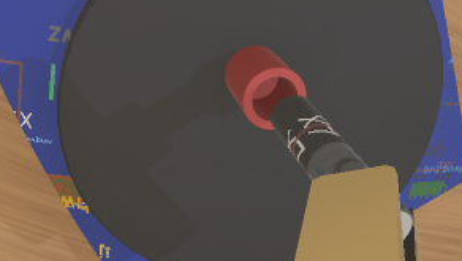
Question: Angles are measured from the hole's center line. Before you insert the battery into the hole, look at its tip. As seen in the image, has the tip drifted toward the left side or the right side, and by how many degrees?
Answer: The left side, 2.5 degrees
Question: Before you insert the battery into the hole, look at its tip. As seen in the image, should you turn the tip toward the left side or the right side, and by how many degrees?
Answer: The right side, 2.5 degrees
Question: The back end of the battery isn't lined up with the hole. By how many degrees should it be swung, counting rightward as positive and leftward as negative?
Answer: -2.5°
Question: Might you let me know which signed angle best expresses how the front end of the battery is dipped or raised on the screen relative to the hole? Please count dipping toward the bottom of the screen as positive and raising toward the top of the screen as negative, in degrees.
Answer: -6.9°
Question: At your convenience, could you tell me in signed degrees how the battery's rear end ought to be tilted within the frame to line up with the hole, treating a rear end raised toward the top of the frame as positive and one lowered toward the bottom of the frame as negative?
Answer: +6.9°
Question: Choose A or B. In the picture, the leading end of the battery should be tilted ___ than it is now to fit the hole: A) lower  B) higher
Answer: A
